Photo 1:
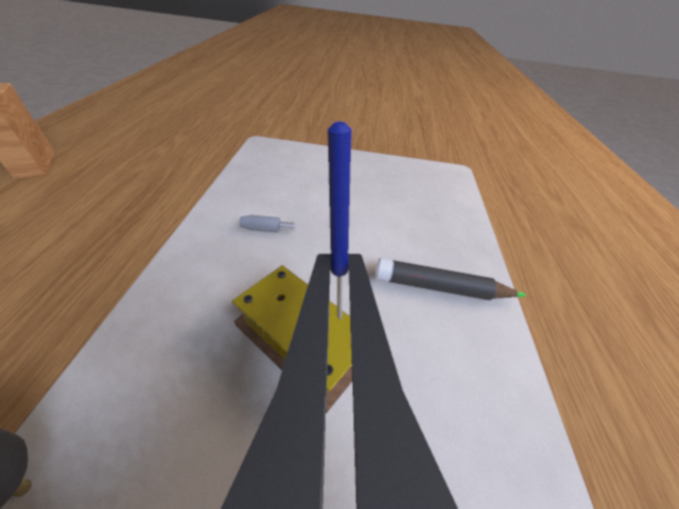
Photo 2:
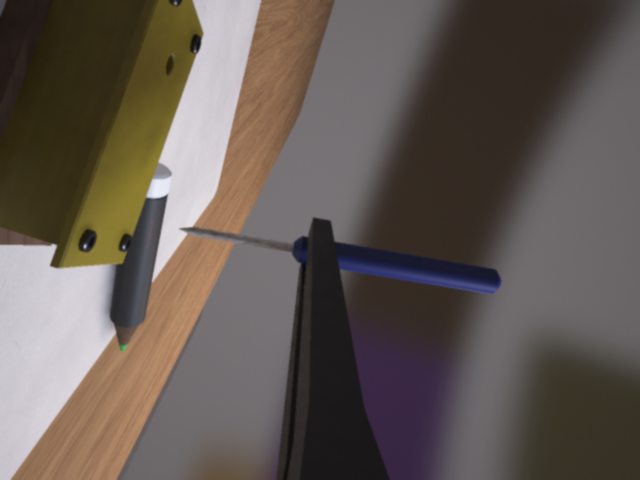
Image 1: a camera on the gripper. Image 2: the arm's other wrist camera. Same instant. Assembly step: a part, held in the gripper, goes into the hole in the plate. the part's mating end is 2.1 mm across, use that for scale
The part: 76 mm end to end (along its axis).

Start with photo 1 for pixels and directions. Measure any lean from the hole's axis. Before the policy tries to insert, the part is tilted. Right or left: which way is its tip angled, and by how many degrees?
Right, 4 degrees

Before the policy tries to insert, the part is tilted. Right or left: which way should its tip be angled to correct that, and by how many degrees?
Left, 4 degrees

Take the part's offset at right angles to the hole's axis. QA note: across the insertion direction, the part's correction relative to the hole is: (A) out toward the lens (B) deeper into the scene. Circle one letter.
B

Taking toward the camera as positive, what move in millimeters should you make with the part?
-20.6 mm

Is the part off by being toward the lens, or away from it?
Toward the lens, 20.6 mm.

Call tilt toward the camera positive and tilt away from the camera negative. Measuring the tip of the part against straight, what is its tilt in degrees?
+8°

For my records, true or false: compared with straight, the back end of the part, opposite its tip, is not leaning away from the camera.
False

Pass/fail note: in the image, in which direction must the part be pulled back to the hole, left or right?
Left

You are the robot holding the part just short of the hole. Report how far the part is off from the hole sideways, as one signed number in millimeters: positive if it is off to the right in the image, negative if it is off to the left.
+25.9 mm

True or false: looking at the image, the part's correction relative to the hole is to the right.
False
